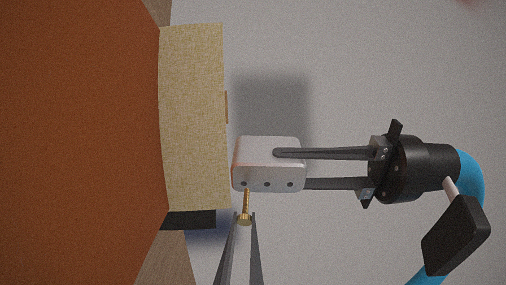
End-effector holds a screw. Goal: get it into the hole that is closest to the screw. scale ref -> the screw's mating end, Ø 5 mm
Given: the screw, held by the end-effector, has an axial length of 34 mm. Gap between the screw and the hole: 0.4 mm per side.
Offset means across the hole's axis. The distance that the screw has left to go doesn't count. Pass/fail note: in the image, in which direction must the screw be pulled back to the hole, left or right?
Left
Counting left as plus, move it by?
3.3 mm
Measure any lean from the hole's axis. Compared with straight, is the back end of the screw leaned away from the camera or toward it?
Away from the camera
